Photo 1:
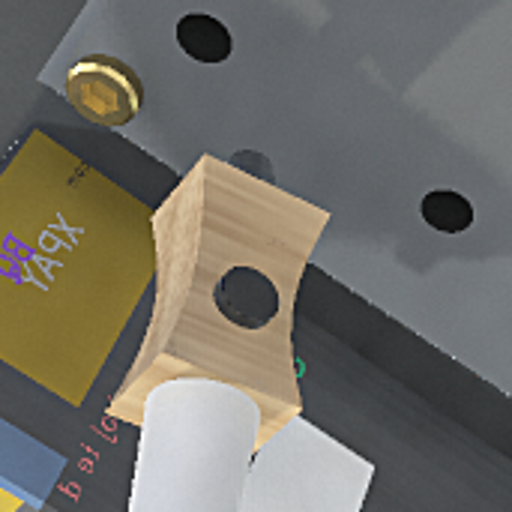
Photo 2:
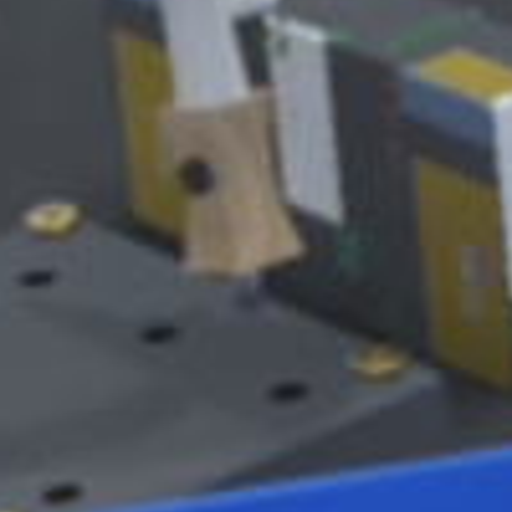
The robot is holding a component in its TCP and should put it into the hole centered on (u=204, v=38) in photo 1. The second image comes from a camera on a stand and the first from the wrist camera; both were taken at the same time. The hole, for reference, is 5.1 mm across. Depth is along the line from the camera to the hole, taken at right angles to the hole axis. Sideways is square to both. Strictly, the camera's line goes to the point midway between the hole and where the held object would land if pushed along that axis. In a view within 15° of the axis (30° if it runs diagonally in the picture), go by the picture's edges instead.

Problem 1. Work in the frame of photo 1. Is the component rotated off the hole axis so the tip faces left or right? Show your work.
Tip at [250, 165]
30 mm back along its center line: [196, 450]
If it were straight, that would be at [125, 400]
The difference has a component of 88.5 px right
At about 13.63 px/mm, that's 88.5 / 13.63 = 6.5 mm
Its rear end leans asin(6.5 / 30) = 13° that way, so its tip points left
So: left

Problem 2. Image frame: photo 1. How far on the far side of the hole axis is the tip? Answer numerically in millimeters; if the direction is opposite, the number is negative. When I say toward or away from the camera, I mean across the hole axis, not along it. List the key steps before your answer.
Photo 1: tip at [250, 165], hole at [204, 38]
Photo 2: tip at [253, 308], hole at [289, 392]
Let g be the gap along the axis, d the offset away from photo 1's camera, and s the offset to the right in photo 1
s ≈ 8.8 mm
In photo 1 it looks 7.1 mm out along the axis: 0.62 g + 0.79 d - 0.04 s = 7.1
In photo 2 it looks 10.8 mm out along the axis: 0.91 g + 0.28 d + 0.31 s = 10.8
Solving: g = 7.9 mm, d = 3.3 mm
So: 3.3

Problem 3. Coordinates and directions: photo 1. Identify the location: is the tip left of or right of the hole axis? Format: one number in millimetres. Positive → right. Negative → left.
8.8

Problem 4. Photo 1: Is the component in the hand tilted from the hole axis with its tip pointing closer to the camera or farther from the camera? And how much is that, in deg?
closer, 5°
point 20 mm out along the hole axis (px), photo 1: [120, 169]
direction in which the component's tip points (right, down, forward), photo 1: [0.00, -0.79, 0.61]
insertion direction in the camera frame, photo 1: [0.14, -0.66, 0.74]
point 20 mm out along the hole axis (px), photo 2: [272, 241]
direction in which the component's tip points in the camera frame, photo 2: [0.19, 0.98, 0.01]
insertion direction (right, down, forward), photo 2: [0.09, 0.97, 0.22]
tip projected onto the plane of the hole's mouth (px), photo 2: [259, 365]
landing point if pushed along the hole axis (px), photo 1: [276, 116]

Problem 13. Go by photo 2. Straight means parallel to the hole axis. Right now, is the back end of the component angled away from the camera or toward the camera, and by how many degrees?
Away from the camera, 12 degrees

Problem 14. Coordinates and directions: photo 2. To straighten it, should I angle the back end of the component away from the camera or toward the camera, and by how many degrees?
Toward the camera, 12 degrees

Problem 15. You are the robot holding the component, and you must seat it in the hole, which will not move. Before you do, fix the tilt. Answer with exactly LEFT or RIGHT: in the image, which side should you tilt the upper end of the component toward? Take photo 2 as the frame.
RIGHT

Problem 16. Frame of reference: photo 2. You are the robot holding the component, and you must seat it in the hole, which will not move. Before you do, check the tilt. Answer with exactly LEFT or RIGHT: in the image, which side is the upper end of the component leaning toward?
LEFT
